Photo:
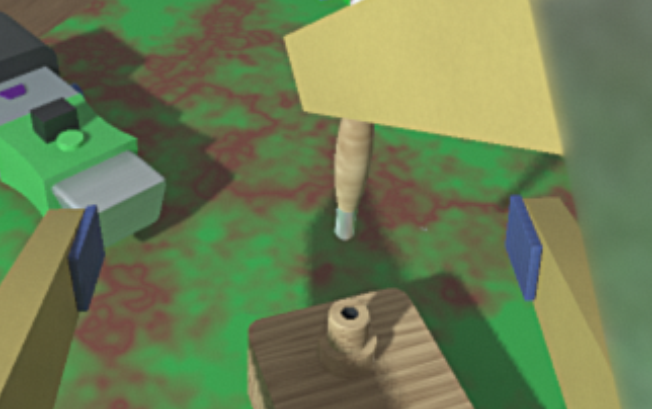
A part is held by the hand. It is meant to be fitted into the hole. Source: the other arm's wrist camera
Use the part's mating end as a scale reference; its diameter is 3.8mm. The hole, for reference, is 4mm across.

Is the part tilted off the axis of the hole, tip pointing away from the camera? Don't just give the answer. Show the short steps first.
Tip at [344, 234]
20 mm back along its center line: [352, 167]
If it were straight, that would be at [351, 154]
The difference has a component of 11.5 px towards the camera
At about 3.33 px/mm, that's 11.5 / 3.33 = 3.5 mm
Its back end leans asin(3.5 / 20) = 10° that way, so its tip points away from the camera
Answer: yes
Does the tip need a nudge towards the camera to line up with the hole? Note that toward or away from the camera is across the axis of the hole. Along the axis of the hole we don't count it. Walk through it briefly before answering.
Tip at [344, 234], hole at [349, 313]
Gap along the axis ≈ 24.5 mm
Pushed straight in, it lands at [337, 317]
Its miss has a component of 5.4 px towards the camera
Scale that way ≈ 3.48 px/mm
Offset = 5.4 / 3.48 = 1.6 mm
Answer: no
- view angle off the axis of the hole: 42°
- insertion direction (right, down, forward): [-0.04, 0.80, 0.60]
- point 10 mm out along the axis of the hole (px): [352, 280]
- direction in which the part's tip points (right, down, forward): [-0.04, 0.68, 0.73]
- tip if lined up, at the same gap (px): [357, 230]
